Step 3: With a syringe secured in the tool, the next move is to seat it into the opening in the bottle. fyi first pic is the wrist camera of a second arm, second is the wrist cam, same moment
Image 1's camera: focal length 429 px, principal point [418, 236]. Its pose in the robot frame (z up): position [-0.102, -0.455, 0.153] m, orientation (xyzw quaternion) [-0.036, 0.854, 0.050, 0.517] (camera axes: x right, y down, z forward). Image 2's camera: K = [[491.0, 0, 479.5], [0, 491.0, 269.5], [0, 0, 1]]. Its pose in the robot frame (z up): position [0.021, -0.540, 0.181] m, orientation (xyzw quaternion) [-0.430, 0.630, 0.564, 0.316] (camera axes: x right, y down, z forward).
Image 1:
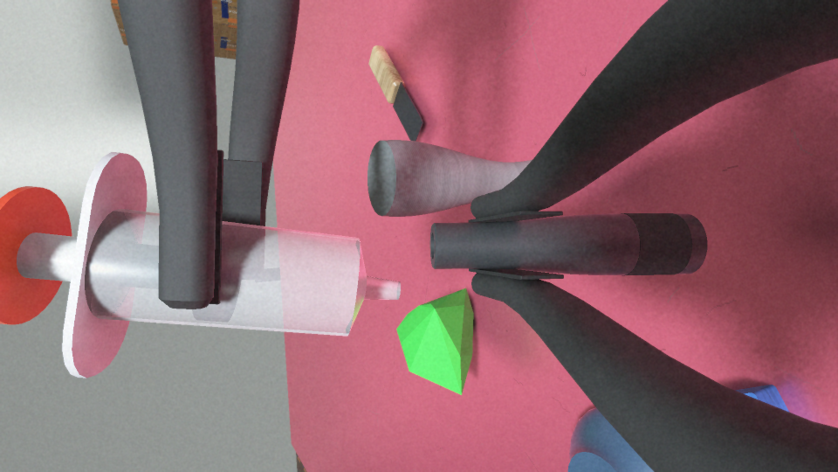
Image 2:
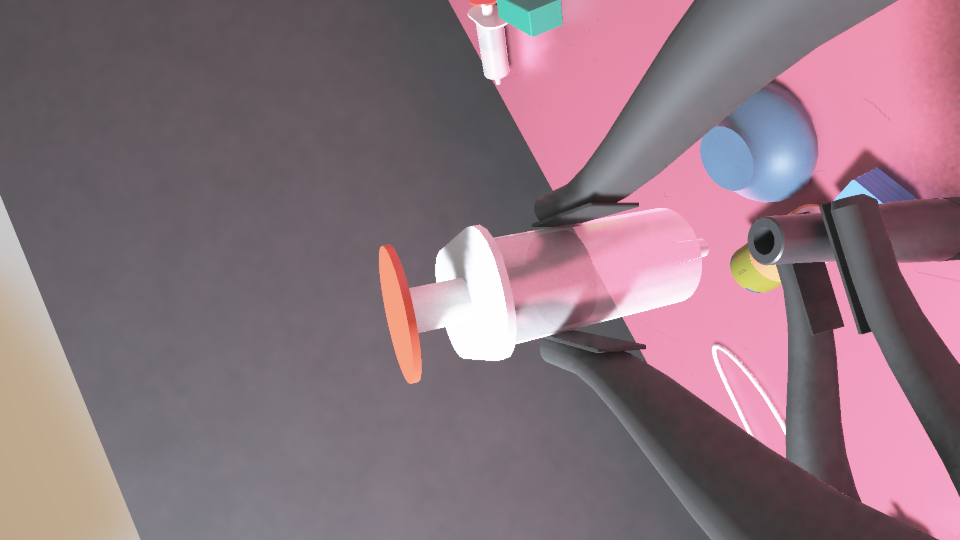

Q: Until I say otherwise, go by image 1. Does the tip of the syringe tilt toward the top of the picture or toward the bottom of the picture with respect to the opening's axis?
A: down
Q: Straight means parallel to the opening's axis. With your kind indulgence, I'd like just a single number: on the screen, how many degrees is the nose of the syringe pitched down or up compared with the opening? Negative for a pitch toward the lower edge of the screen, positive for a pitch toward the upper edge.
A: -7°
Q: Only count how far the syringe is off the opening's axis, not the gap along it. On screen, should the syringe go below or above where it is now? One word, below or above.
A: above
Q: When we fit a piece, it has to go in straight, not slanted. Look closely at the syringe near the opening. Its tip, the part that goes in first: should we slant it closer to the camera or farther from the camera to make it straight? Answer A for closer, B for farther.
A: A
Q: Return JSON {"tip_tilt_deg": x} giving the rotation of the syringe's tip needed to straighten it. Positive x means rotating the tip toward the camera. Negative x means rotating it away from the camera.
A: {"tip_tilt_deg": 8}
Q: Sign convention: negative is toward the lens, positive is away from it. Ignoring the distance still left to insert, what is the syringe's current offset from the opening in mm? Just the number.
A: 1.6
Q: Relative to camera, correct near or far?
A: Near
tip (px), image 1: [398, 290]
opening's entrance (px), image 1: [432, 245]
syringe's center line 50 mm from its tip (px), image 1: [176, 269]
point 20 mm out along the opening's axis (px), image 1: [350, 246]
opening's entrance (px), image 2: [763, 240]
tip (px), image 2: [702, 247]
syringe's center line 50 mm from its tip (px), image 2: [523, 286]
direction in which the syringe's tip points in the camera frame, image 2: [0.93, -0.19, 0.32]
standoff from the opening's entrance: 8.4 mm
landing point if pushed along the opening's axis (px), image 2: [731, 245]
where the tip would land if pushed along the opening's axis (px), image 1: [432, 290]
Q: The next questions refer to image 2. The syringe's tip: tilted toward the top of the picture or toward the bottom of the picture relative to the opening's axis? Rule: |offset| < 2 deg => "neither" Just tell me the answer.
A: up
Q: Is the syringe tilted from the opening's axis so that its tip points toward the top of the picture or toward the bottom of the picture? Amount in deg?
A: up, 7 deg
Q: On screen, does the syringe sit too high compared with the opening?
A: No
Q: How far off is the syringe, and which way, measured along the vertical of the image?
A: 0.6 mm toward the bottom
